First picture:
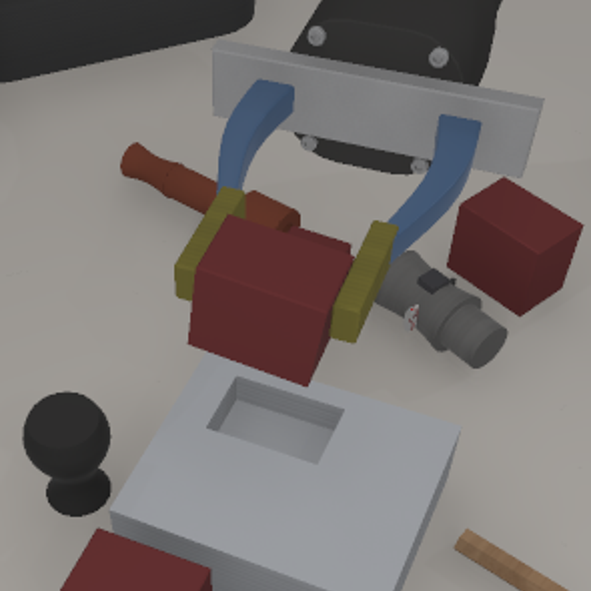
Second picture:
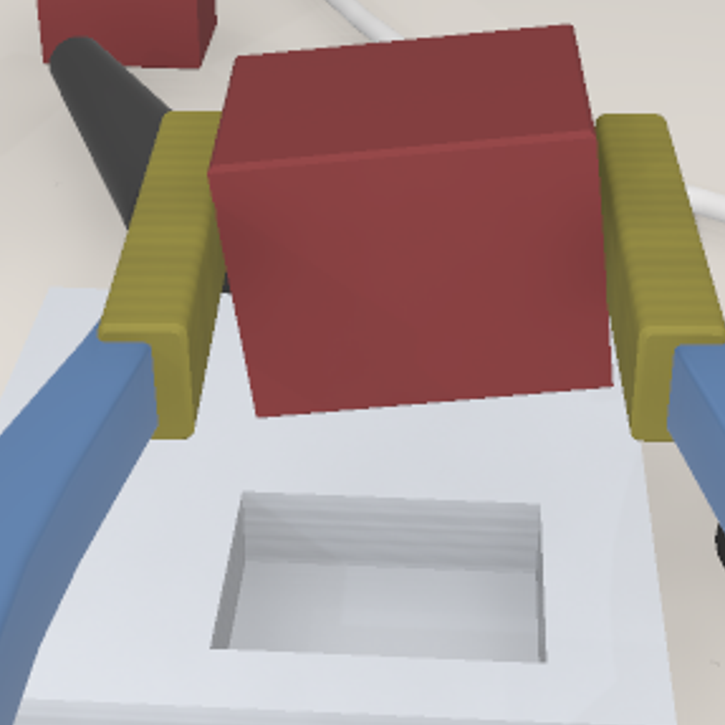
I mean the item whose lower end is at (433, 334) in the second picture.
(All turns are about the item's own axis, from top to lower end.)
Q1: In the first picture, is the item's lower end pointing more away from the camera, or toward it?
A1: away
